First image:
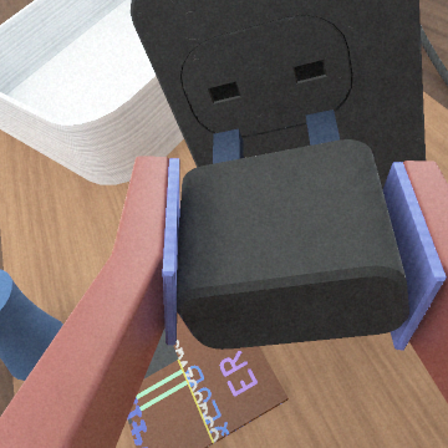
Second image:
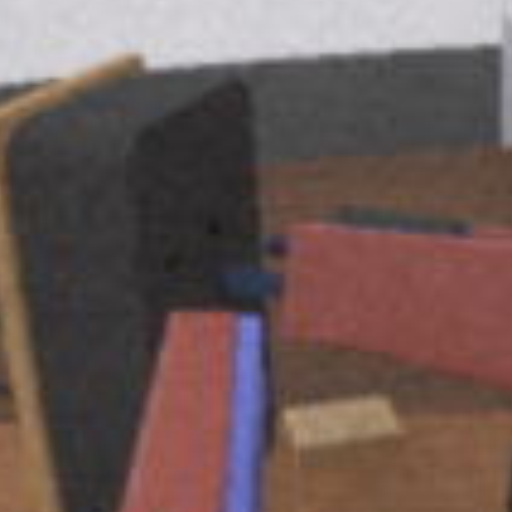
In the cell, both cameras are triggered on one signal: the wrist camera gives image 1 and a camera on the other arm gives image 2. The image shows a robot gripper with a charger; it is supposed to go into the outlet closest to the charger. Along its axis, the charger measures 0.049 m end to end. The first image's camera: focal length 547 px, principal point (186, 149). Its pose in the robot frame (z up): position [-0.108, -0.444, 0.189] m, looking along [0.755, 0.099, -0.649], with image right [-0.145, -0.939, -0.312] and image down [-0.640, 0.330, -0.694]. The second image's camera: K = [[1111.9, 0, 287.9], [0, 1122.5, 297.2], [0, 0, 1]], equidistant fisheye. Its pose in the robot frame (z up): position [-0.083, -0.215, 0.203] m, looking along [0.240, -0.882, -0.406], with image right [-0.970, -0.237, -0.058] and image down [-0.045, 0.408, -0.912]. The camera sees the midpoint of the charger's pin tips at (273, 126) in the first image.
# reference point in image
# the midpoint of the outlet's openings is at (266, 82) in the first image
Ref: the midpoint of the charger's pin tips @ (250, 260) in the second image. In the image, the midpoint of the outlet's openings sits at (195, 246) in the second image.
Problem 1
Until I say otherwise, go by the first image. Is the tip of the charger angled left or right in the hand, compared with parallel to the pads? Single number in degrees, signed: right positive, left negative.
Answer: 2
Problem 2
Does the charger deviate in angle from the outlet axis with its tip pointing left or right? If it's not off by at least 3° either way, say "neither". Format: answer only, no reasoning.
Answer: neither
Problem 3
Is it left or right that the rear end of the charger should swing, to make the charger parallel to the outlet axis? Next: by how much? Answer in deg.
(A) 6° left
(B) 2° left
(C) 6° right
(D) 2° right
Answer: D
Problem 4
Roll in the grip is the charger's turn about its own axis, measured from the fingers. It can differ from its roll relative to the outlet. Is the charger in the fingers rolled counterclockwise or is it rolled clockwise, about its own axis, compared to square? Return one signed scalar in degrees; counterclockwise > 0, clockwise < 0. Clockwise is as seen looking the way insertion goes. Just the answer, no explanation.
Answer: 18
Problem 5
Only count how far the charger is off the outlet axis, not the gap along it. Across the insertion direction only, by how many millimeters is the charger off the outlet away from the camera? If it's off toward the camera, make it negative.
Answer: +2 mm
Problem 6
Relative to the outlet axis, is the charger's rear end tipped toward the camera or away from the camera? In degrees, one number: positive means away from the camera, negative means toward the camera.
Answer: 1
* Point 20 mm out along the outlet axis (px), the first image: (274, 135)
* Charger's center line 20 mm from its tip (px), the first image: (279, 191)
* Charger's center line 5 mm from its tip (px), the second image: (268, 262)
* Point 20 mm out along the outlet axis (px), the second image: (269, 254)
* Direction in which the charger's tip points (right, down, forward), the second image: [-0.90, -0.15, 0.41]
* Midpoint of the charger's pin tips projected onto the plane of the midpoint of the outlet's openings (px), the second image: (196, 253)
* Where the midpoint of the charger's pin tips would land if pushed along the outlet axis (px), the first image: (267, 88)
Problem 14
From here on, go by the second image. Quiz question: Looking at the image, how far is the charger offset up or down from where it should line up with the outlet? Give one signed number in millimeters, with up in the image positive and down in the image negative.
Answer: -2 mm
